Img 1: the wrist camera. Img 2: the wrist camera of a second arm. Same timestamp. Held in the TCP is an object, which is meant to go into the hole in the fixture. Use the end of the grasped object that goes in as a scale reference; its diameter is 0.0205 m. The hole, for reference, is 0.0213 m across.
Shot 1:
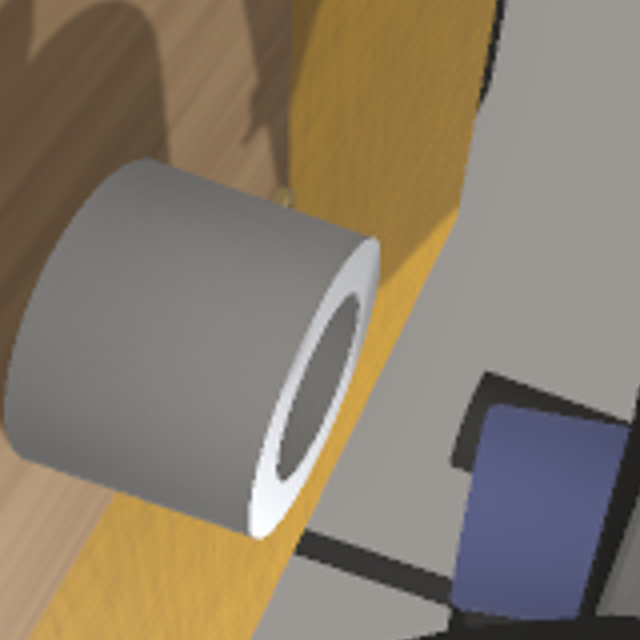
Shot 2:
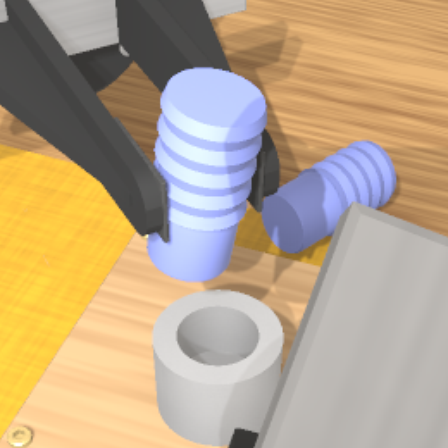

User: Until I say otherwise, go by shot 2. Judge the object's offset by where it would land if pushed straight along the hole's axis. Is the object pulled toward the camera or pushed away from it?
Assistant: pushed
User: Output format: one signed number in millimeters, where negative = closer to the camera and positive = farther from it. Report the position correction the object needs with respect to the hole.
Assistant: -8
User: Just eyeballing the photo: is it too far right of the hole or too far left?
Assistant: It's too far left.
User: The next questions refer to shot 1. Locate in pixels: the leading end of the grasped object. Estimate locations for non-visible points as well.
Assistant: [470, 503]
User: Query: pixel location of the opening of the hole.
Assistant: [319, 386]
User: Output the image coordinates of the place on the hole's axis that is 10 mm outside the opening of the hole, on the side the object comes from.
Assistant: [409, 417]
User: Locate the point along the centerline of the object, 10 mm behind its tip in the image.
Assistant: [568, 520]
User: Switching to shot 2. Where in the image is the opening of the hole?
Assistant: [217, 335]
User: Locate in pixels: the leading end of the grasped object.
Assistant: [188, 254]
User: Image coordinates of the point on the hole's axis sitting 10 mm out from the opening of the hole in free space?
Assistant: [217, 306]
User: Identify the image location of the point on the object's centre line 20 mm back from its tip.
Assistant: [200, 184]
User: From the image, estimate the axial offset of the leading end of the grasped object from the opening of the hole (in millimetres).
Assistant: 20
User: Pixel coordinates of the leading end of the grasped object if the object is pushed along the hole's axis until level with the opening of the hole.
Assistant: [190, 313]
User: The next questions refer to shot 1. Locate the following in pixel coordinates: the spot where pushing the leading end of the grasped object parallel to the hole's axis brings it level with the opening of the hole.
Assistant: [281, 438]
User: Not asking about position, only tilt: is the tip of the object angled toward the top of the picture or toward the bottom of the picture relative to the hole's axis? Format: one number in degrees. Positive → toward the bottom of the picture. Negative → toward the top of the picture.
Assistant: 9
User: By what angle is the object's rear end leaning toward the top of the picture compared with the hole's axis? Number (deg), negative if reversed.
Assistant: 9
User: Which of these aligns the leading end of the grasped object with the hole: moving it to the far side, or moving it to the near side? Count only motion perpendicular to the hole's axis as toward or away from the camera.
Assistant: far side
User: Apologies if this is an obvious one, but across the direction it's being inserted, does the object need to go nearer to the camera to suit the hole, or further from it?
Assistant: further
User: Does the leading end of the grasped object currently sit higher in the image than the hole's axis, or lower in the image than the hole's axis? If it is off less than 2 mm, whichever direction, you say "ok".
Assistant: lower
